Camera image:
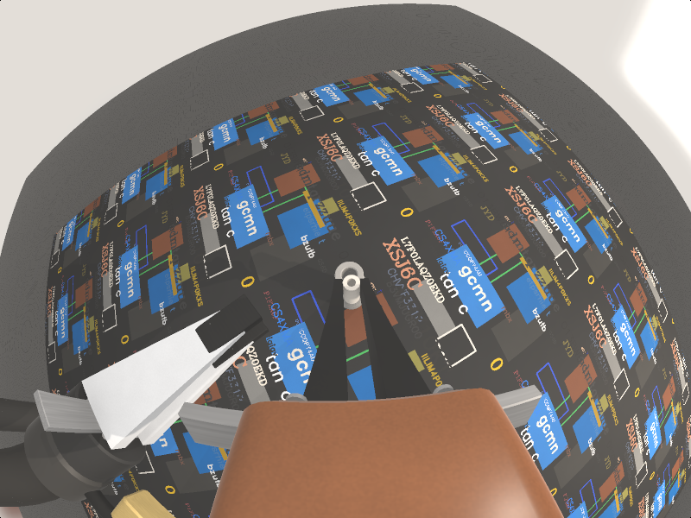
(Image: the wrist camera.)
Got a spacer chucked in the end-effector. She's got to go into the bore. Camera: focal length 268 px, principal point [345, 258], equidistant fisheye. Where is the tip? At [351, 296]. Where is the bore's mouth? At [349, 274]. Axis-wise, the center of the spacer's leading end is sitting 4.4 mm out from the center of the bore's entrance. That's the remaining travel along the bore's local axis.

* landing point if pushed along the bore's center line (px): [352, 298]
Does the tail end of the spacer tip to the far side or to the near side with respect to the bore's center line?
far side
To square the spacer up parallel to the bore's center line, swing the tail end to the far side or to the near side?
near side
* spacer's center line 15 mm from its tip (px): [351, 287]
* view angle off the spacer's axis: 21.8°
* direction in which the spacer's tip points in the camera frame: [0.03, 0.50, 0.87]
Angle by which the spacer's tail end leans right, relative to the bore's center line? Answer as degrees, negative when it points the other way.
1.2
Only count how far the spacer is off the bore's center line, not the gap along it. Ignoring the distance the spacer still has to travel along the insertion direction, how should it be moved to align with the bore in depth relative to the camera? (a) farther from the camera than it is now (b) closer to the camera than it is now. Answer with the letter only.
a
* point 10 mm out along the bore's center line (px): [348, 269]
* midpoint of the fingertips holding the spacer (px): [351, 286]
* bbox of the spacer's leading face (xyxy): [343, 289, 359, 303]
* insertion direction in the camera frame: [0.05, 0.40, 0.92]
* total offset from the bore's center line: 16.6 mm
